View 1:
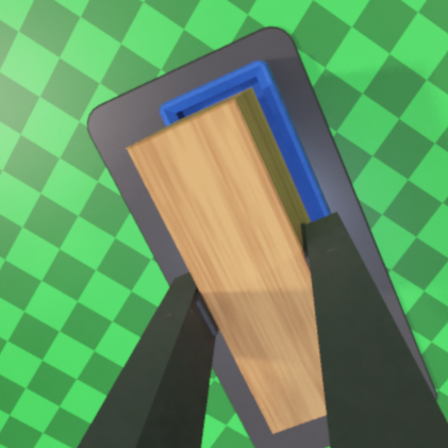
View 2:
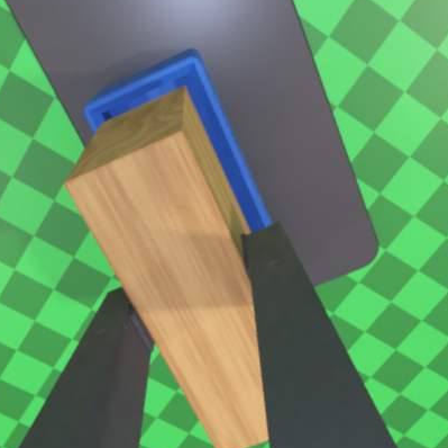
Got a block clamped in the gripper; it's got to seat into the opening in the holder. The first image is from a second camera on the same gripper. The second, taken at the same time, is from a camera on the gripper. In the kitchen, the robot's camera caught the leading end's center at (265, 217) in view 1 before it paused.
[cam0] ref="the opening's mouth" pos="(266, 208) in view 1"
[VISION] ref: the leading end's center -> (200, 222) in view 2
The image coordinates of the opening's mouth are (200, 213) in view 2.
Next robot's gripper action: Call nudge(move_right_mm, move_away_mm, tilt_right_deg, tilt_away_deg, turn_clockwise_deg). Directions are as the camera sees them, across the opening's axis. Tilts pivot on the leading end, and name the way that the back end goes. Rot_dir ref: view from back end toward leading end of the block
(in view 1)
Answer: nudge(-0.2, -0.5, 0, 0, 0)
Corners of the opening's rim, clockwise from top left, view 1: (174, 113), (255, 76), (350, 295), (275, 324)
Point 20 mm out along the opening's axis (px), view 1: (262, 231)
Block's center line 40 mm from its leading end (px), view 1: (256, 280)
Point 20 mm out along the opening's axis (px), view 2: (201, 248)
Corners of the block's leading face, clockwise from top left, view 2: (101, 122), (185, 84), (285, 308), (213, 336)
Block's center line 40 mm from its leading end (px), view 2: (203, 313)
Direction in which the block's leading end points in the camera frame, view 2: [-0.03, -0.40, 0.91]
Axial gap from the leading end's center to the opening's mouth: 6.9 mm
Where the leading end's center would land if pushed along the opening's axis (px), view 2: (200, 211)
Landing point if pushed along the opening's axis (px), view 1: (266, 210)

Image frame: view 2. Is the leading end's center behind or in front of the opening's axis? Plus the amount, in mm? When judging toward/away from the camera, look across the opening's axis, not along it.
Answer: In front, 0.5 mm
